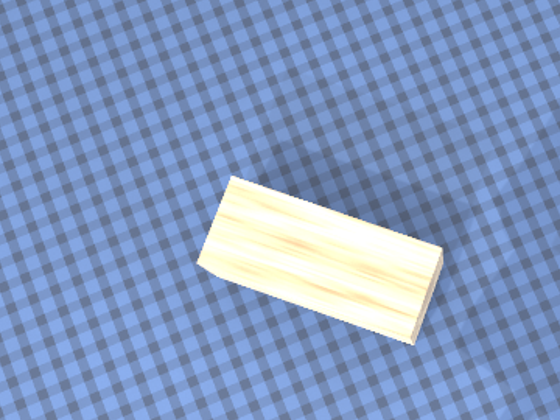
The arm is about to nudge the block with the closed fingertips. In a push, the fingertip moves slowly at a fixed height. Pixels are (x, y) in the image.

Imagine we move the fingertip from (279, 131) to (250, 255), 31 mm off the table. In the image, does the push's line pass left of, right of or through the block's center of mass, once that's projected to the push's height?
Left of it

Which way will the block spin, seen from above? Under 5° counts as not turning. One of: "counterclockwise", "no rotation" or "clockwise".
counterclockwise
